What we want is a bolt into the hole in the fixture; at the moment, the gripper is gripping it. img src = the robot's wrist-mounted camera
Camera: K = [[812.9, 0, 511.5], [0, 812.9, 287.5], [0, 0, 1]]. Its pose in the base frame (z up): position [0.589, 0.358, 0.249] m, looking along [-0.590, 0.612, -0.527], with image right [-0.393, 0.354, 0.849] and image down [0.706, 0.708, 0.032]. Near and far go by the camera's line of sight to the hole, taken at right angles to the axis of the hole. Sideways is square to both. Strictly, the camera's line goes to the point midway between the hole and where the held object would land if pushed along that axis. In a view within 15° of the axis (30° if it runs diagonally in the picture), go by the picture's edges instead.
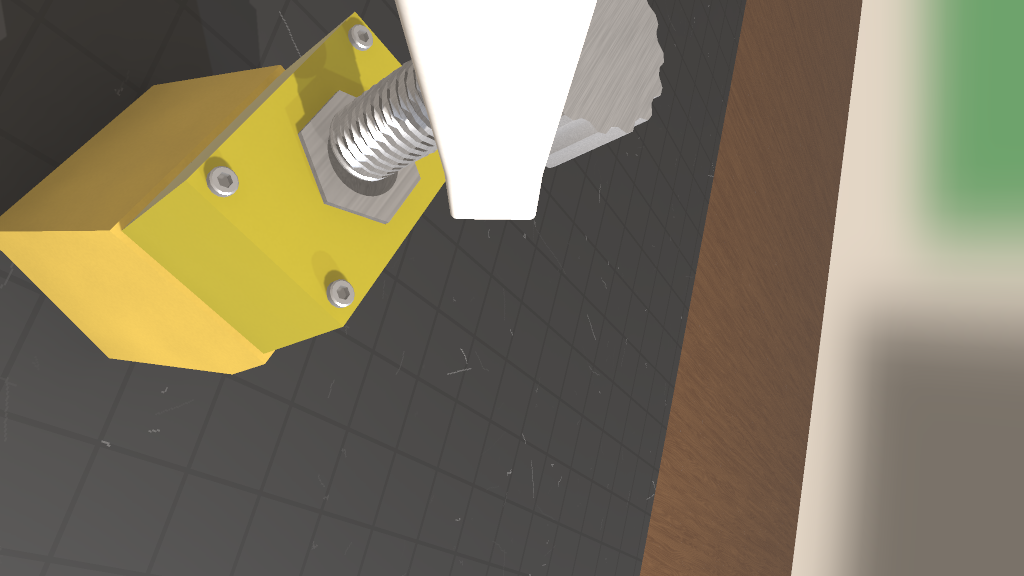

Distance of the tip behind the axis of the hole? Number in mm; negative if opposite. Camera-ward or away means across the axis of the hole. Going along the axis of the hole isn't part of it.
-2.7
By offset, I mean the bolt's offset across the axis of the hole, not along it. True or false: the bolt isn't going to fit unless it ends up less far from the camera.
False
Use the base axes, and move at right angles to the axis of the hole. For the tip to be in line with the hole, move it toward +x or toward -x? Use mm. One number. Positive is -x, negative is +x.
1.9
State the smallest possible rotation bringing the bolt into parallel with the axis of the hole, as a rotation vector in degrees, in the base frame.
[0, 0, 0]
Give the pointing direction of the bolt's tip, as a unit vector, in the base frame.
[0.00, 0.34, -0.94]
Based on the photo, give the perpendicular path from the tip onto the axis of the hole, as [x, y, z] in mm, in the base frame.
[-1.9, 3.1, 1.1]
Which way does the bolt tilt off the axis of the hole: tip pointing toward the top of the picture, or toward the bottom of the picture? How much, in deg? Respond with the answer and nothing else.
0°
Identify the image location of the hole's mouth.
[364, 156]
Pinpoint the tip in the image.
[362, 144]
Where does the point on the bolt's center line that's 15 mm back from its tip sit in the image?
[398, 122]
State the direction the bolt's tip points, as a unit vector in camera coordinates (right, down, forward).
[-0.67, 0.21, 0.71]
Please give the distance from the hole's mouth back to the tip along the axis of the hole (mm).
5.3
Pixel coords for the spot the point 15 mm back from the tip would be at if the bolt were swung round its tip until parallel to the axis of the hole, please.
[398, 122]
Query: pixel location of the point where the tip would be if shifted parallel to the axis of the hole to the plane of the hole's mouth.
[351, 151]
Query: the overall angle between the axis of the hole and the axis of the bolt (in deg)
0
